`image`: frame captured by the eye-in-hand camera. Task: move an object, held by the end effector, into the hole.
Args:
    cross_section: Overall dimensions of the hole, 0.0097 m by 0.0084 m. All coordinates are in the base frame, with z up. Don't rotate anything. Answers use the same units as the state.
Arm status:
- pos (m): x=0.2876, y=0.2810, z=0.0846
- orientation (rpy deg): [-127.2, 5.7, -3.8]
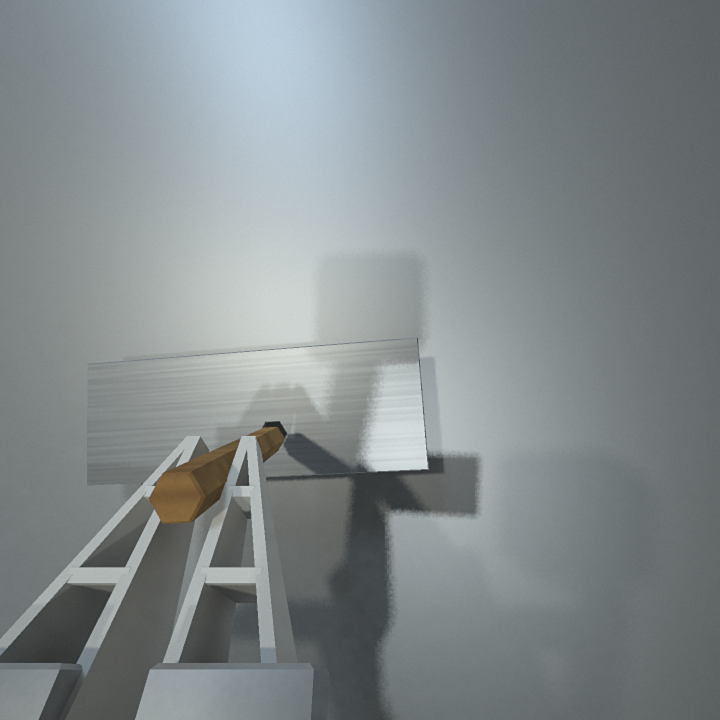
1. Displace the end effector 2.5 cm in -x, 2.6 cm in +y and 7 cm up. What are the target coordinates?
x=0.2626, y=0.3070, z=0.1546

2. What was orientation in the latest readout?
[-127.2, 5.7, -3.8]
